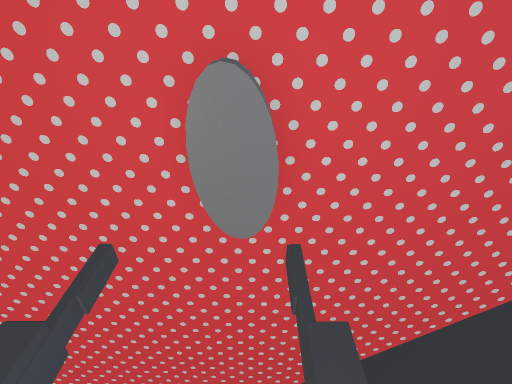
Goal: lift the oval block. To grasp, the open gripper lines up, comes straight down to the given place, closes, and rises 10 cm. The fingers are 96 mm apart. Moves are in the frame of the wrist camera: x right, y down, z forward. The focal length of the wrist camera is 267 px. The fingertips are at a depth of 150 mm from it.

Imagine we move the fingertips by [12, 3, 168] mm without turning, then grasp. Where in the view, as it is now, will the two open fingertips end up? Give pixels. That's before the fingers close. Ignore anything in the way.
[199, 223] and [279, 223]

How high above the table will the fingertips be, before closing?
6 mm

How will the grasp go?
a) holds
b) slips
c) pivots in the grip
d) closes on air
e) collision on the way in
b

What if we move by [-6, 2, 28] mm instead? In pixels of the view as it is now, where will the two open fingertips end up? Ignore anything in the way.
[128, 245] and [271, 245]

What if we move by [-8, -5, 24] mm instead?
[123, 235] and [270, 236]

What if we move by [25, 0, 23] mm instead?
[172, 244] and [320, 244]

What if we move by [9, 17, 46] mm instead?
[161, 260] and [291, 260]
